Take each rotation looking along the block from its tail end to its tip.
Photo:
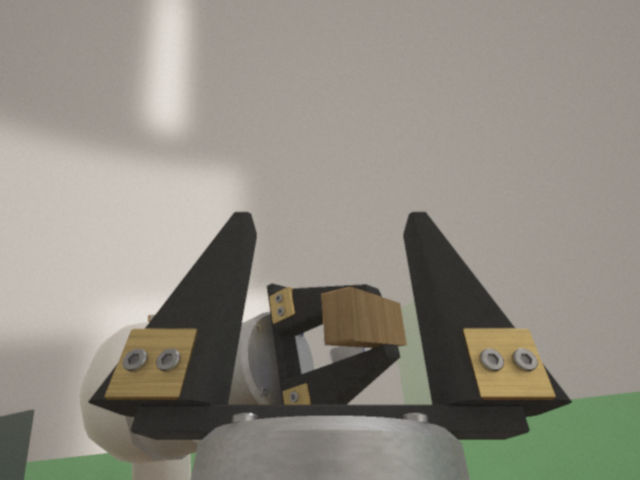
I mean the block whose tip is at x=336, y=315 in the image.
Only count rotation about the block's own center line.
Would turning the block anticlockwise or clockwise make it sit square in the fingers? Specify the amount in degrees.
clockwise, 10.7°
